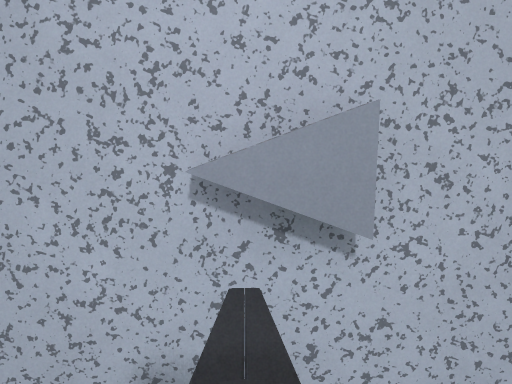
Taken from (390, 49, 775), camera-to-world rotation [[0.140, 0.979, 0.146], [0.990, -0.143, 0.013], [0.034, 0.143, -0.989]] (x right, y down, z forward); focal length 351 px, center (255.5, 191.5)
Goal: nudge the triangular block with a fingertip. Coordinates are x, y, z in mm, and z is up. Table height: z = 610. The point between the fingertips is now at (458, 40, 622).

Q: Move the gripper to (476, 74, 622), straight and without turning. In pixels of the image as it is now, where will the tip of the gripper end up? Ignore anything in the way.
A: (323, 316)

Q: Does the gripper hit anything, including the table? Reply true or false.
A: false

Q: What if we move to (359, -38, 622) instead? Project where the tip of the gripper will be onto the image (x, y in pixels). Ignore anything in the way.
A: (24, 95)
